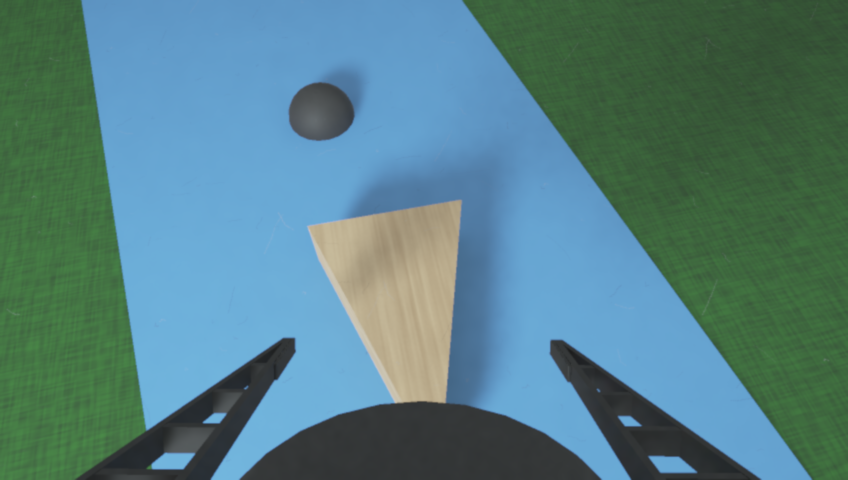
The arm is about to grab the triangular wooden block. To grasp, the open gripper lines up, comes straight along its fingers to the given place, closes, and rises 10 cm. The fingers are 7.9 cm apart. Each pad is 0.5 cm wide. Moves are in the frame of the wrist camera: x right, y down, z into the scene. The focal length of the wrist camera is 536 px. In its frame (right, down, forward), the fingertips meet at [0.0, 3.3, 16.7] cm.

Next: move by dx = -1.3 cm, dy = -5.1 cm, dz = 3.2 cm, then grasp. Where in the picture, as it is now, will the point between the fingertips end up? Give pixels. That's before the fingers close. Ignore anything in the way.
[387, 191]

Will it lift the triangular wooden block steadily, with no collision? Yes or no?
No

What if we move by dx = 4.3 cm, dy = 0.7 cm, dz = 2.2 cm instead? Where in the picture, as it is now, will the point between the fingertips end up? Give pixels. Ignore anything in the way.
[545, 353]

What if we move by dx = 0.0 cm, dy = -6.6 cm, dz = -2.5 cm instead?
[422, 116]

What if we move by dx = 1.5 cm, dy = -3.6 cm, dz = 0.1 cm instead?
[470, 228]

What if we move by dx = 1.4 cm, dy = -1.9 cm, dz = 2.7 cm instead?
[461, 277]

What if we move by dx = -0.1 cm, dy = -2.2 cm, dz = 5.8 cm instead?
[421, 264]

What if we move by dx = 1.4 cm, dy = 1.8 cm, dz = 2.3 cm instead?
[461, 383]
